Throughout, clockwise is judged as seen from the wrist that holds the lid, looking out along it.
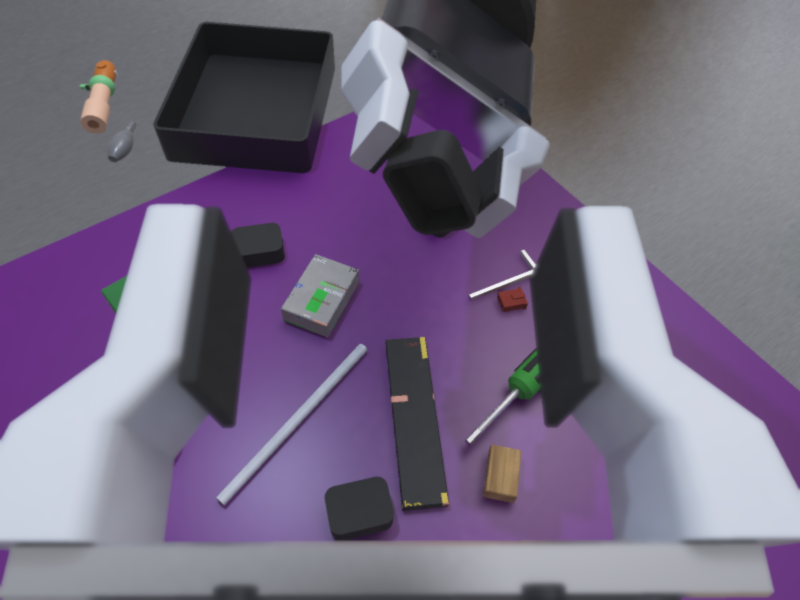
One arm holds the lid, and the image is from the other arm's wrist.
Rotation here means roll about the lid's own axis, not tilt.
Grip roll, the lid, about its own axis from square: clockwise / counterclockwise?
counterclockwise
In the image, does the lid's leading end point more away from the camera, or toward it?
toward
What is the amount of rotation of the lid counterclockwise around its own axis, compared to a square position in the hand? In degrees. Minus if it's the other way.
+30
